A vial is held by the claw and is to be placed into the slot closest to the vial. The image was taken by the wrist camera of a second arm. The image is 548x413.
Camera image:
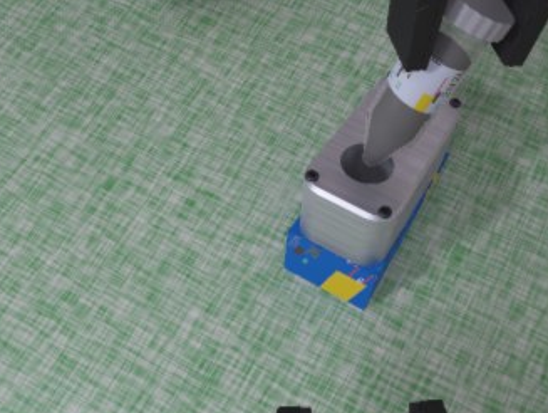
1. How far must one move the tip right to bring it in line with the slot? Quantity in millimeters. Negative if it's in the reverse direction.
-0.4
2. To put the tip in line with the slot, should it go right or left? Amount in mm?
Left, 0.4 mm
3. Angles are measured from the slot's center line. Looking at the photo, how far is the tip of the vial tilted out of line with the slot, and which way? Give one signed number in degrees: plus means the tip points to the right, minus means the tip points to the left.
-17°
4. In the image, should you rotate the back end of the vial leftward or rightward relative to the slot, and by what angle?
Leftward, 17°
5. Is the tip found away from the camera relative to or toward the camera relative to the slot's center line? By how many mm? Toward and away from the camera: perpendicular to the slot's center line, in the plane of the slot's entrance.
Toward, 1.0 mm
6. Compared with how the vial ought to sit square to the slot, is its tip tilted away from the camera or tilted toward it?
Toward it
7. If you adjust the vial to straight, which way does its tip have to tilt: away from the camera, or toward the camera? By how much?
Away from the camera, 8 degrees
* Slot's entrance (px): (367, 163)
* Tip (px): (368, 161)
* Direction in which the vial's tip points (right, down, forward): [-0.43, 0.55, 0.72]
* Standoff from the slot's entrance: 2.0 mm
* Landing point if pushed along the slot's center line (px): (367, 165)
